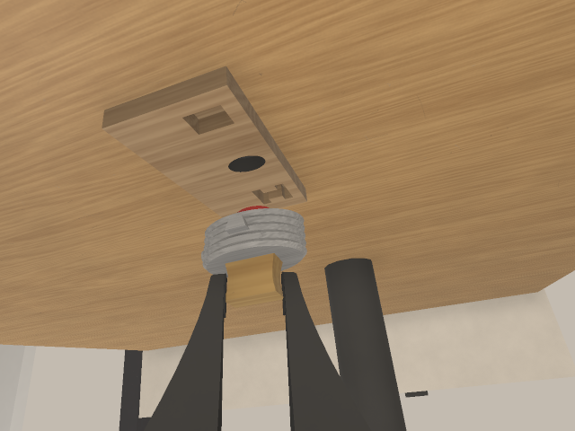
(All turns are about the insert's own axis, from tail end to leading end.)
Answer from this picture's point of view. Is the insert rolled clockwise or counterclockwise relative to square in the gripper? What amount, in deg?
24 degrees counterclockwise

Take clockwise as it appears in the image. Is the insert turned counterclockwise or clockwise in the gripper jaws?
counterclockwise

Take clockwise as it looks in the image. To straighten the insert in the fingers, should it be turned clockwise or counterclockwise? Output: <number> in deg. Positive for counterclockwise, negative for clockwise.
-24
